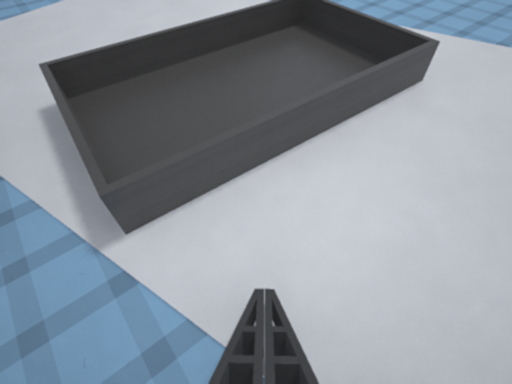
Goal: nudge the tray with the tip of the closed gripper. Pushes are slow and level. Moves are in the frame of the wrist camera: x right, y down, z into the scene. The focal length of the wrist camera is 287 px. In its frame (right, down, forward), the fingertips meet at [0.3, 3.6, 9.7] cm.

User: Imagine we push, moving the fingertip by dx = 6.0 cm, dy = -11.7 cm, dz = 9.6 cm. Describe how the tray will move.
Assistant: It slides, and turns counterclockwise by about 15° (seen from above).

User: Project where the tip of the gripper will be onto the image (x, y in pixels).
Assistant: [349, 71]
